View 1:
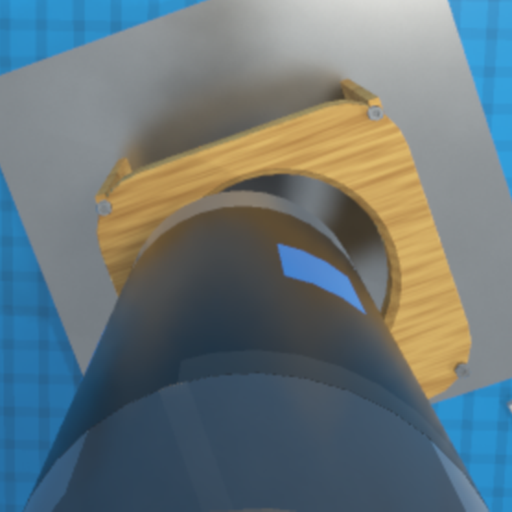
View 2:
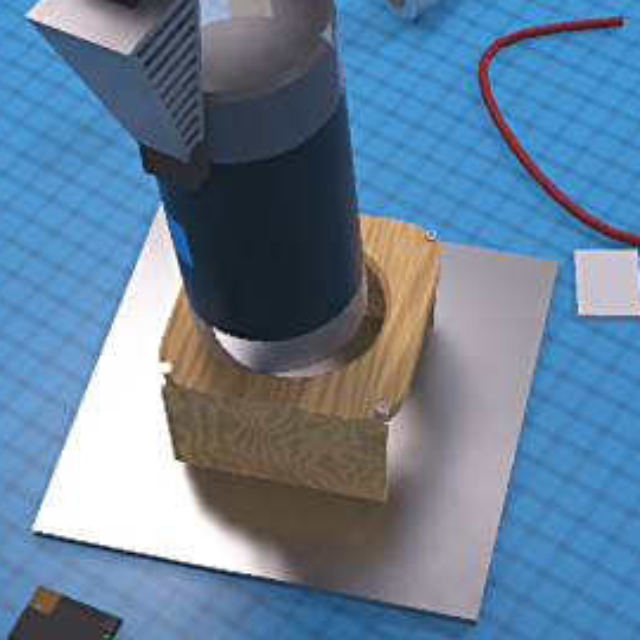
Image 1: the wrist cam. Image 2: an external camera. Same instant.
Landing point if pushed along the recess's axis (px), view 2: (281, 325)
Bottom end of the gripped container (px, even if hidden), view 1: (242, 304)
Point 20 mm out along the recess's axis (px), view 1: (289, 321)
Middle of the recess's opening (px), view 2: (298, 302)
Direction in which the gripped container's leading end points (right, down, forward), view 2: [0.11, 0.51, 0.86]

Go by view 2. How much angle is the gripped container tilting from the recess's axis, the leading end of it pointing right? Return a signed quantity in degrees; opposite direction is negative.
4

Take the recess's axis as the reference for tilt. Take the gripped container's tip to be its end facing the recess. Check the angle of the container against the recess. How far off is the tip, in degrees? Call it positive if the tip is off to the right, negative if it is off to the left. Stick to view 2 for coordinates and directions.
+4°

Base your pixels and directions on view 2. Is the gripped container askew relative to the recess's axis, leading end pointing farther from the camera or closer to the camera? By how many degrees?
1° closer
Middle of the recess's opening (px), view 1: (281, 285)

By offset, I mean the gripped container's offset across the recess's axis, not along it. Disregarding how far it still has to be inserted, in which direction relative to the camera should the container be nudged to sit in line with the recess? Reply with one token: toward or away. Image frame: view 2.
away

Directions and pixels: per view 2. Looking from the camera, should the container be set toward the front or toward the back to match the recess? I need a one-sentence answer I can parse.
It should be set toward the back.

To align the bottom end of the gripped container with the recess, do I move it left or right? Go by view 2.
Right

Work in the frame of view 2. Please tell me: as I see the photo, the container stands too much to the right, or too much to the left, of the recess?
Too much to the left
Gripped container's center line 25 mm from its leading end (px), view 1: (244, 350)
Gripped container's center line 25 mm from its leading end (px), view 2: (270, 254)
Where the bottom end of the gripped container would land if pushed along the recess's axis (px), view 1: (241, 287)
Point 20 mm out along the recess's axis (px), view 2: (295, 263)
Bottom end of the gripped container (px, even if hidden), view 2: (280, 306)
